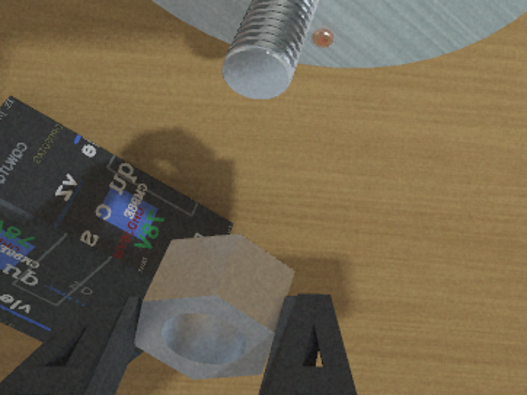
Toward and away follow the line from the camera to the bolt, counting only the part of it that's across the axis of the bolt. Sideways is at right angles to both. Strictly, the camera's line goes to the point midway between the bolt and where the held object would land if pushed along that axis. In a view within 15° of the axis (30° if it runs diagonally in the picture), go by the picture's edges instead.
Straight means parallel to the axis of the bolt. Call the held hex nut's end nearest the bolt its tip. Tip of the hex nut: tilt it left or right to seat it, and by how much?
Left by 2°

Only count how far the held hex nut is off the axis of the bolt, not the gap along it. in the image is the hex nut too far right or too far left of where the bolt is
too far right

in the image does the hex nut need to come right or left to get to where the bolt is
left

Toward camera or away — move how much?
17 mm toward the camera.

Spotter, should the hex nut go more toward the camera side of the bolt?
Yes

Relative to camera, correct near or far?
Near
